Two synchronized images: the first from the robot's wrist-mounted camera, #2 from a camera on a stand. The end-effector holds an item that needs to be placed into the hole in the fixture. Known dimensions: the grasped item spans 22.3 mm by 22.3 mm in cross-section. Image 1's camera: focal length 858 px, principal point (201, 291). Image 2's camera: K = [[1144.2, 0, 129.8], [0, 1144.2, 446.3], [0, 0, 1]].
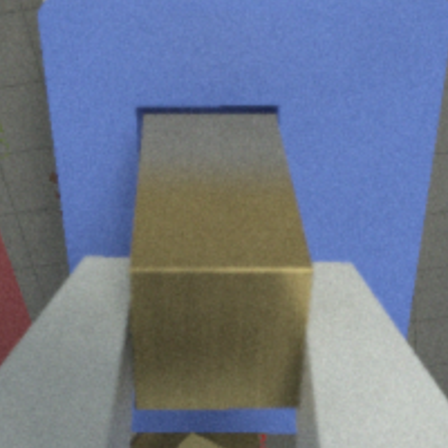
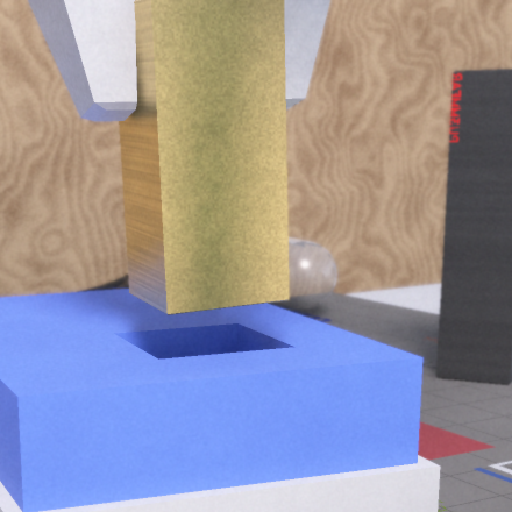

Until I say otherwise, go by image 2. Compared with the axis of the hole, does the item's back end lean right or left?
Left
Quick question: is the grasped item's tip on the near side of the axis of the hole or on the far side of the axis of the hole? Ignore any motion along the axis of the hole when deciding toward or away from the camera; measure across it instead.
Near side
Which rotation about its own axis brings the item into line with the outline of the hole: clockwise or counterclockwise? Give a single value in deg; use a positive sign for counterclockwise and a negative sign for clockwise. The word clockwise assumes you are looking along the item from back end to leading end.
2
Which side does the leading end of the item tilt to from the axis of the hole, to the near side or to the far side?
Far side
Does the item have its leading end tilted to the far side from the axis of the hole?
Yes
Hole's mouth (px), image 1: (208, 171)
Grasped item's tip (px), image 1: (209, 173)
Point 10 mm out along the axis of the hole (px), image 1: (206, 196)
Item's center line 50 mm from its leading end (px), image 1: (219, 343)
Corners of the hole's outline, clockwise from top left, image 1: (135, 106), (279, 105), (275, 230), (143, 230)
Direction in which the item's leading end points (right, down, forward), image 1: [-0.02, -0.55, 0.84]
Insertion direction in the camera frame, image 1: [0.03, -0.56, 0.82]
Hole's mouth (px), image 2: (201, 340)
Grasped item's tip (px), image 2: (206, 297)
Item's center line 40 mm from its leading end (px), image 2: (197, 62)
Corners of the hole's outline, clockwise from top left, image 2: (113, 333), (237, 323), (295, 347), (158, 359)
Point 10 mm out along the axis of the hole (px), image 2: (200, 285)
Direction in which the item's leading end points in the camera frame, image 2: [0.06, 0.95, 0.31]
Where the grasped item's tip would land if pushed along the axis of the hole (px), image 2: (206, 343)
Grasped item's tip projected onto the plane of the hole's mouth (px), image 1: (210, 152)
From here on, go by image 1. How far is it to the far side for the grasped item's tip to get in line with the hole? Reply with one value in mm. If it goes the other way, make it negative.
4
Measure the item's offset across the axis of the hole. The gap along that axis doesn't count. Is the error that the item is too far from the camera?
No
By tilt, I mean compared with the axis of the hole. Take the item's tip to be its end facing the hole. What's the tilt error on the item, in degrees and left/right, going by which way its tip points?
3° left
